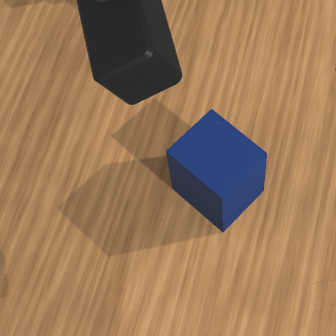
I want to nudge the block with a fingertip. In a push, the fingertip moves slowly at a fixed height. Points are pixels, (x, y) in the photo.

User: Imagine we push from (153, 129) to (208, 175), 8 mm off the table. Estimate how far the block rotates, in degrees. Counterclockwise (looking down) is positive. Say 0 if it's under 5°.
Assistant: 0
